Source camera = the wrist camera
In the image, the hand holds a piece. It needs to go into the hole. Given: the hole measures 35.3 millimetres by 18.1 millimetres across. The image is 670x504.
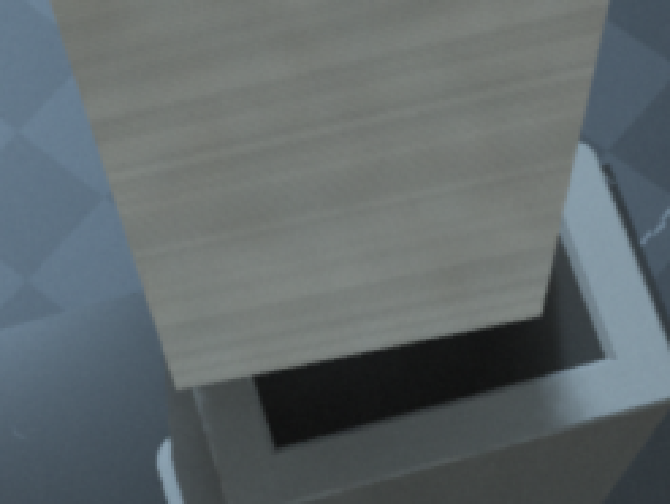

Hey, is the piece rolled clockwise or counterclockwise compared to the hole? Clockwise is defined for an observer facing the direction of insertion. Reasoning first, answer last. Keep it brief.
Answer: Across its leading end, its midline runs from (176, 310) to (507, 240)
Matched to the hole, that would run from (179, 327) to (502, 223)
So it's rolled about 6° clockwise
So: clockwise
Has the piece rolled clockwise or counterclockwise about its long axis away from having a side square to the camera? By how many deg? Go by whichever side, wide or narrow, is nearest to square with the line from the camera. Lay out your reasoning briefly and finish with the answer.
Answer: Across its leading end, its midline runs from (176, 310) to (507, 240)
Square to the camera, that would run from (174, 291) to (510, 259)
So it's rolled about 7° counterclockwise
So: counterclockwise, 7 deg
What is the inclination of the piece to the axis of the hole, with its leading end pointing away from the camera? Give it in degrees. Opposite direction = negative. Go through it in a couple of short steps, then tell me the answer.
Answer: Leading end at (339, 276)
30 mm back along its center line: (329, 107)
If it were straight, that would be at (367, 102)
The difference has a component of 10.6 px closer to the camera
At about 11.21 px/mm, that's 10.6 / 11.21 = 0.9 mm
Its back end leans asin(0.9 / 30) = 2° that way, so its leading end points farther from the camera
So: 2
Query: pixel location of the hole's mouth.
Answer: (415, 323)
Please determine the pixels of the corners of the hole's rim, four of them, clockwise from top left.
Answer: (227, 291), (551, 203), (608, 356), (275, 446)
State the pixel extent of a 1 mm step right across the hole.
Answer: 9.7
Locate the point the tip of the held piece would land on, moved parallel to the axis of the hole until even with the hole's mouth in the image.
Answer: (332, 322)
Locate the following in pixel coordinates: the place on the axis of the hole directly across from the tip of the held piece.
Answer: (427, 277)
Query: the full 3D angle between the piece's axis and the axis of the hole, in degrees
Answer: 6 deg
